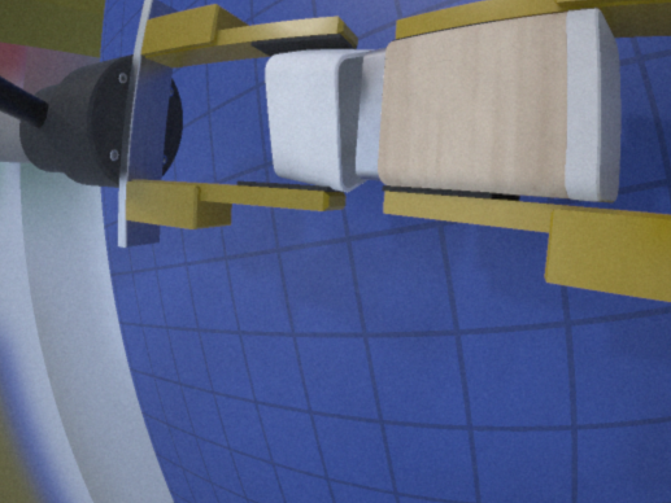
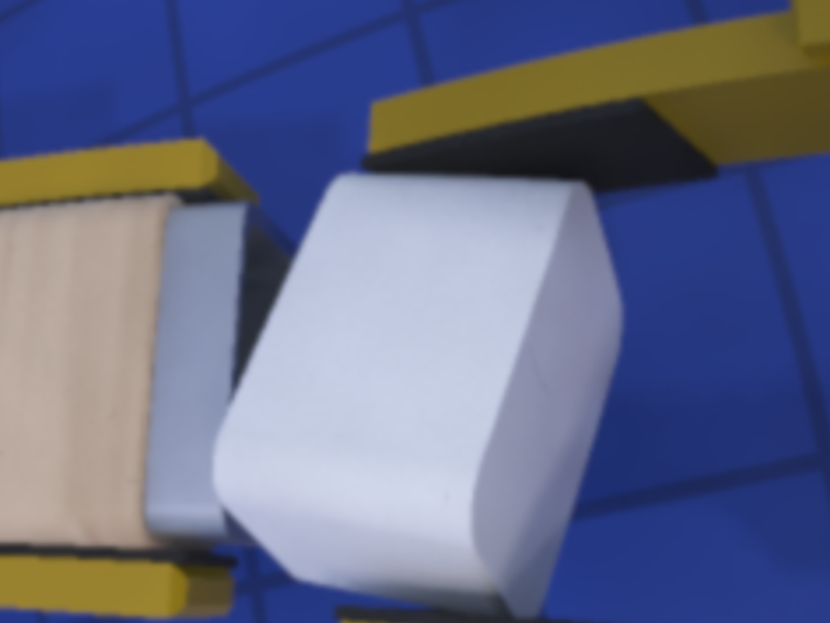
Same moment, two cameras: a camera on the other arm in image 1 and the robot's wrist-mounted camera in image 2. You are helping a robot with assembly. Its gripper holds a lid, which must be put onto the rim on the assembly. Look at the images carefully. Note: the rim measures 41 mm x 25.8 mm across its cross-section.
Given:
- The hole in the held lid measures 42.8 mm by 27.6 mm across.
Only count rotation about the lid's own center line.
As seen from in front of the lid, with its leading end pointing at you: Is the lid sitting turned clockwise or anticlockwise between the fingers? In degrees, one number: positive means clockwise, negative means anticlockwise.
-22

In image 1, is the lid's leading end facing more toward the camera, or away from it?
Toward

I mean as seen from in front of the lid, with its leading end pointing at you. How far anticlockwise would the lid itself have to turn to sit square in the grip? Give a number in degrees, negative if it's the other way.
-22

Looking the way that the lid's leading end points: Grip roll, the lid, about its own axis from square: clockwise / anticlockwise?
Clockwise
